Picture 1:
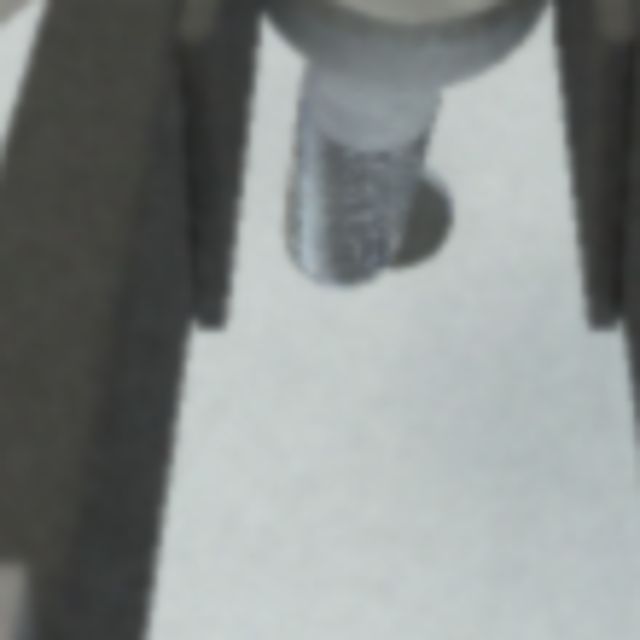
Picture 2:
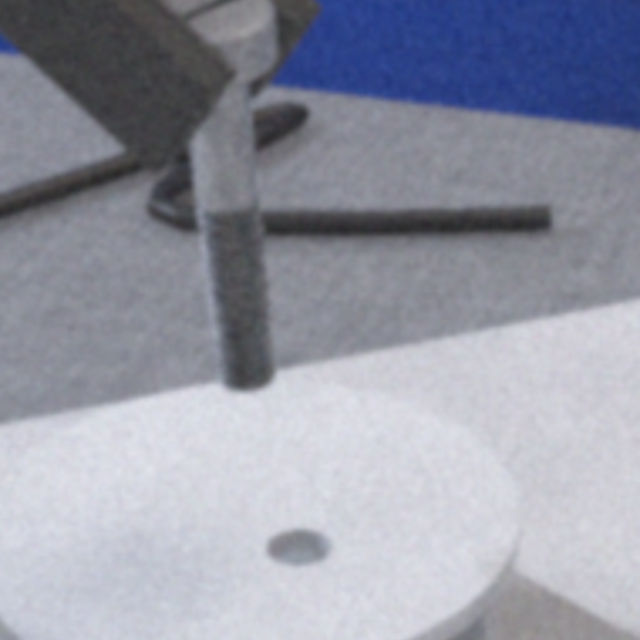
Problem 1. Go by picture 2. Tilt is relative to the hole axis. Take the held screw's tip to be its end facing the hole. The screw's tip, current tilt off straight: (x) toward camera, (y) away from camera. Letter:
y

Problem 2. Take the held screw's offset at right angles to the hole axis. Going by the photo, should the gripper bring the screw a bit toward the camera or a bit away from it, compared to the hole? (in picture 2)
A bit toward the camera, 9.0 mm.

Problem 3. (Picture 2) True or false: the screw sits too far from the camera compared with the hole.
True

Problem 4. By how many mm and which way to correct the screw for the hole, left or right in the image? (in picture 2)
6.8 mm right

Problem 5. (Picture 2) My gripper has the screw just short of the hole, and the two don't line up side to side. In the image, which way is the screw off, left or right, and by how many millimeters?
Left, 6.8 mm
